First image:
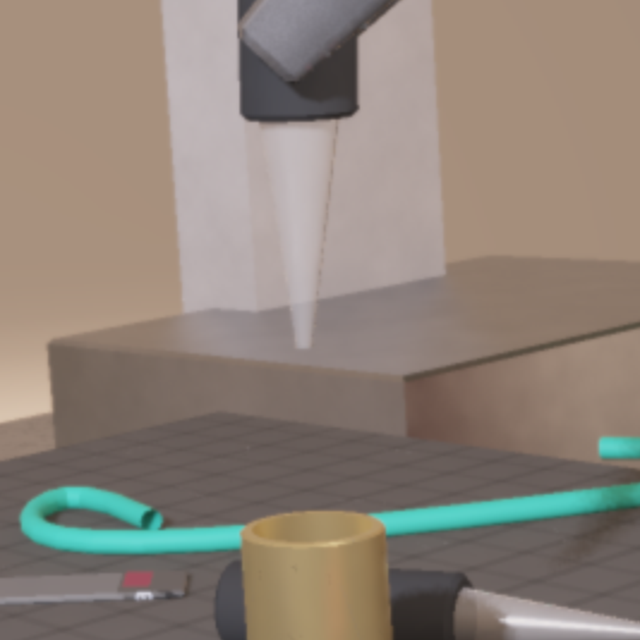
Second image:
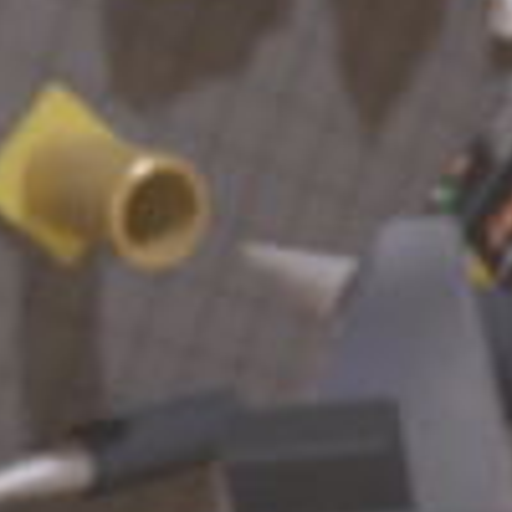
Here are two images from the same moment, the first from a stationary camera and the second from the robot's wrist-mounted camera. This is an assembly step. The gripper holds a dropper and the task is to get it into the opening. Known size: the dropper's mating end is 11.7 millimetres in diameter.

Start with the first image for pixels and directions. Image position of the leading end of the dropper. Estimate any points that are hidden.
(304, 347)
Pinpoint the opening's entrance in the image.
(312, 527)
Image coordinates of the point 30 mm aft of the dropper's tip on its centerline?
(299, 148)
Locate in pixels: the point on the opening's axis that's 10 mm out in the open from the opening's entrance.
(308, 463)
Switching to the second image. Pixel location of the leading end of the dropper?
(246, 251)
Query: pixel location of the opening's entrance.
(161, 213)
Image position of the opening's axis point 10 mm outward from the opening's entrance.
(190, 224)
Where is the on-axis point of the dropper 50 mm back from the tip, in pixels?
(442, 330)
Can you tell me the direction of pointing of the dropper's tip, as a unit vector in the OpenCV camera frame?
[-0.64, -0.22, 0.74]
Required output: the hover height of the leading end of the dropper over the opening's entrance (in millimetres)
27.8 mm
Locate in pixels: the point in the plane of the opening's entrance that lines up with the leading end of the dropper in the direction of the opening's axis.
(160, 218)
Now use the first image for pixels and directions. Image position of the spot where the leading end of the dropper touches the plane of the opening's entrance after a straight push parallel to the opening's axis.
(315, 525)
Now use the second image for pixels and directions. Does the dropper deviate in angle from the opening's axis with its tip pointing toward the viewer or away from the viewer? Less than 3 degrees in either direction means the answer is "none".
none
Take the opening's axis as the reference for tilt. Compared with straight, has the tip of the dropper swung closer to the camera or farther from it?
farther
